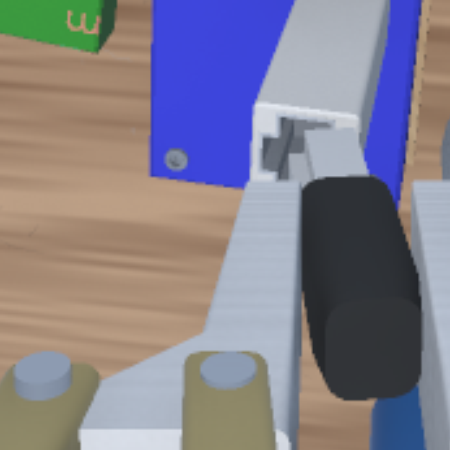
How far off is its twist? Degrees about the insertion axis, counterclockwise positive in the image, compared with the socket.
+4

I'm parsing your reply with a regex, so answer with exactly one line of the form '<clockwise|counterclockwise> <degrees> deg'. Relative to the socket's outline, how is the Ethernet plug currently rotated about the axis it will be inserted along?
counterclockwise 4 deg

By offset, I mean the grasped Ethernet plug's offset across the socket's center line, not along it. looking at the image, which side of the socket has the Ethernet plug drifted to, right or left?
right

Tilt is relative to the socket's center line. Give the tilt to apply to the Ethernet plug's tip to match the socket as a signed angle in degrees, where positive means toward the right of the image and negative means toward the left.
+13°

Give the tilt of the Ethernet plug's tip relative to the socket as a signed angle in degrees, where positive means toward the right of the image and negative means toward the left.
-13°

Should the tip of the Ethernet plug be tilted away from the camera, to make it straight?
No

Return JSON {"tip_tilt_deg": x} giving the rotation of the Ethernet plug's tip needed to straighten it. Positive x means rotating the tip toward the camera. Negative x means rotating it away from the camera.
{"tip_tilt_deg": 8}
